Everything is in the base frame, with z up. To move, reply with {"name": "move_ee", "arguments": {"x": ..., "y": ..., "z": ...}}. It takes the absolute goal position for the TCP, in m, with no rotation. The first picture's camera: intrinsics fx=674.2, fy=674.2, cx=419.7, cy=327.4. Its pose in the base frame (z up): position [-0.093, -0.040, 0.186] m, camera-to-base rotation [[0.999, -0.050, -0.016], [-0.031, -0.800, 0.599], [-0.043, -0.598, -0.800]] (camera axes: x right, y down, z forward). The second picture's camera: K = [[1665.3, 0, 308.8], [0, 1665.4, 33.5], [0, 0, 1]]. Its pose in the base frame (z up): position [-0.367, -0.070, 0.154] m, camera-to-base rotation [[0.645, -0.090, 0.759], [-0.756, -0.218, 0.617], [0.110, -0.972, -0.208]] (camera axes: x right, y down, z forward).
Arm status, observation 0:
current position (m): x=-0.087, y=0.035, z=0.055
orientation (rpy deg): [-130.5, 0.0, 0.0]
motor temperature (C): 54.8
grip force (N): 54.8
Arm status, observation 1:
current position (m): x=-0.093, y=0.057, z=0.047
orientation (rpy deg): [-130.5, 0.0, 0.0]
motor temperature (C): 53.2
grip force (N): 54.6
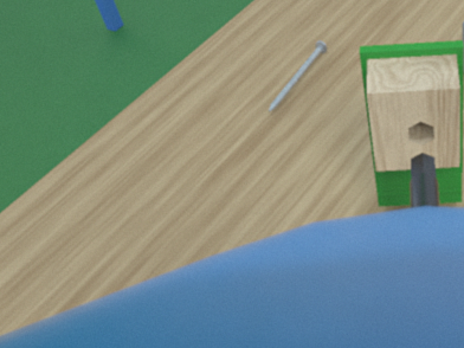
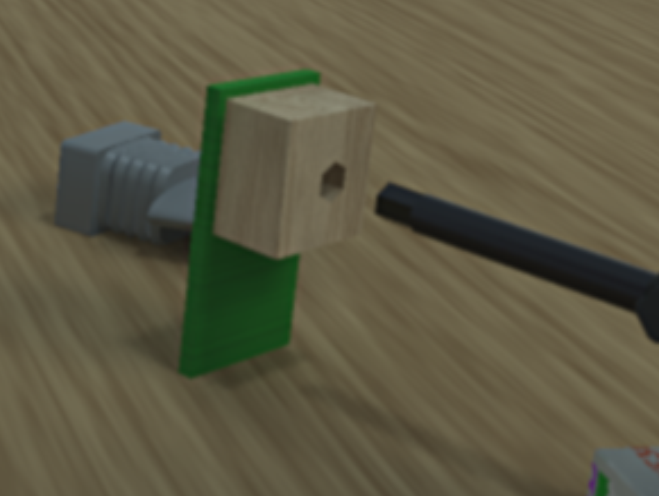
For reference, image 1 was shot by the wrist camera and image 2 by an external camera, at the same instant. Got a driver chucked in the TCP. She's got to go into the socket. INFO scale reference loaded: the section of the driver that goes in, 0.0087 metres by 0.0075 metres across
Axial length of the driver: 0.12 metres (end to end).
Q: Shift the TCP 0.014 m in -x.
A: {"name": "move_ee", "arguments": {"x": -0.107, "y": 0.057, "z": 0.047}}
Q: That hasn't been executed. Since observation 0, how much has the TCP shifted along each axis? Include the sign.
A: x=-0.006, y=0.022, z=-0.008
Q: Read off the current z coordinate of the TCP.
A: 0.047
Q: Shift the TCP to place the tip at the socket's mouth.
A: {"name": "move_ee", "arguments": {"x": -0.093, "y": 0.071, "z": 0.047}}
